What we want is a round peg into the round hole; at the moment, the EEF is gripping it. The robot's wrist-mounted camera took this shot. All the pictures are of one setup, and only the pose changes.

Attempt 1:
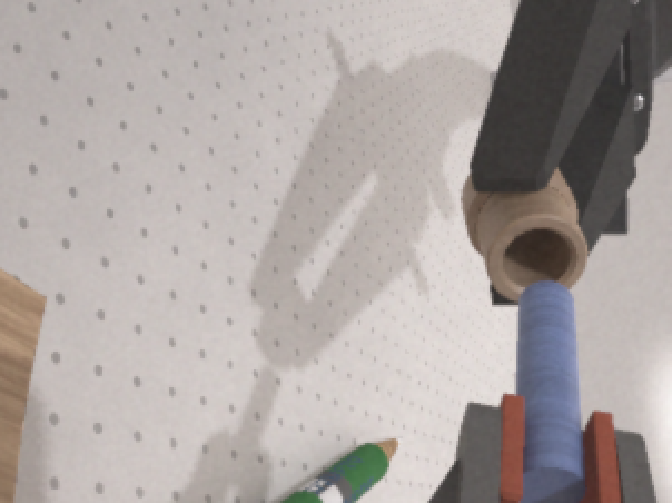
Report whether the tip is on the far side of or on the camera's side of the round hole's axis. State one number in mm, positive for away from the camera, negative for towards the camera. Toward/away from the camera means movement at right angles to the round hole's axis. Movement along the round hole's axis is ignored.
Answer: +2
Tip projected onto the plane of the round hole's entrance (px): (536, 276)

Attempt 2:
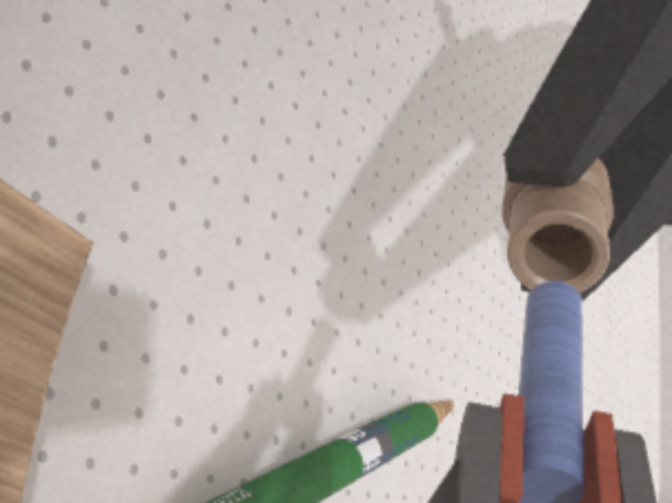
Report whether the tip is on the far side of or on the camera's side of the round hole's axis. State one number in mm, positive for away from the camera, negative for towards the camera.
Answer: +2
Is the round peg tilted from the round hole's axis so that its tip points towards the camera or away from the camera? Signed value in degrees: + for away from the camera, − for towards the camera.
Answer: 0
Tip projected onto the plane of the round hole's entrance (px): (553, 267)

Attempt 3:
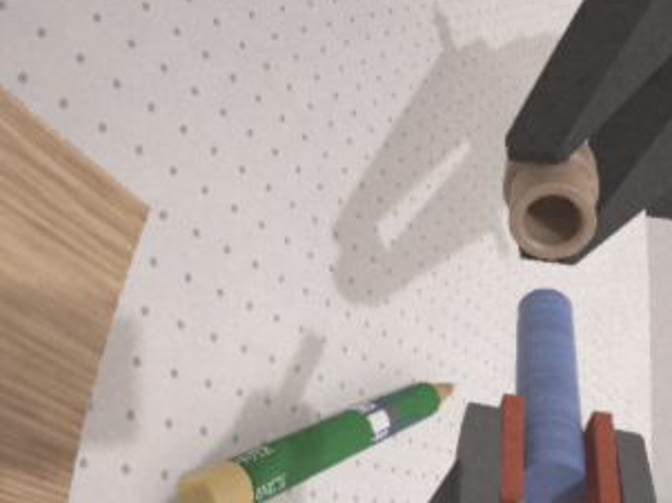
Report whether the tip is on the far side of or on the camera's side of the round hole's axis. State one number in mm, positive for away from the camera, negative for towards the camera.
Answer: -1
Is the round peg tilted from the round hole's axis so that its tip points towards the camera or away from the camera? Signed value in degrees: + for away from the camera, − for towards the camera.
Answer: +2
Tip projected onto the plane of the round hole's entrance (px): (543, 217)
